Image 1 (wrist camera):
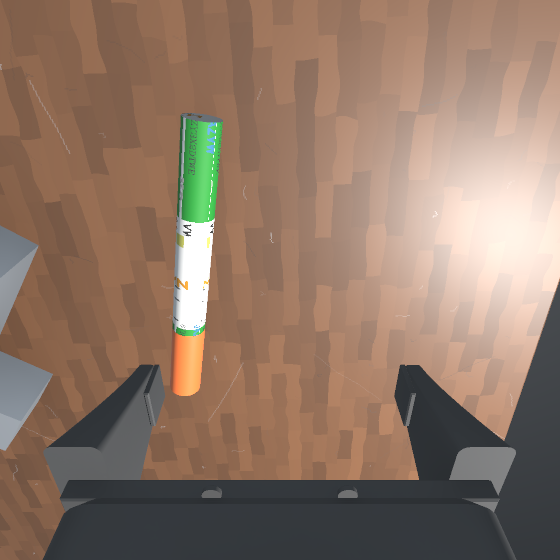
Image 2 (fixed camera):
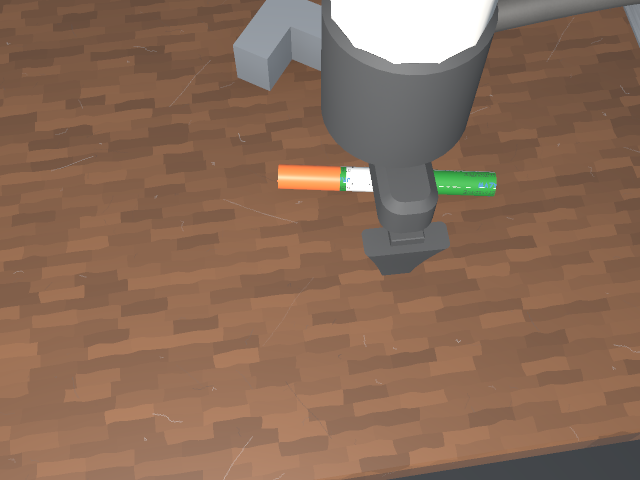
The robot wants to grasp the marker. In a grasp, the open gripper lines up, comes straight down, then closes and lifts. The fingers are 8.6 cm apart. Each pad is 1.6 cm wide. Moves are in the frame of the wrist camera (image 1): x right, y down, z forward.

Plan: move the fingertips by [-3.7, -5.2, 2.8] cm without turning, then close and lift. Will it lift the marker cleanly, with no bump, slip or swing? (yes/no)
no

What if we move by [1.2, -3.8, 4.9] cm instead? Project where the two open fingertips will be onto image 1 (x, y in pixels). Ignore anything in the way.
[214, 277] and [392, 277]
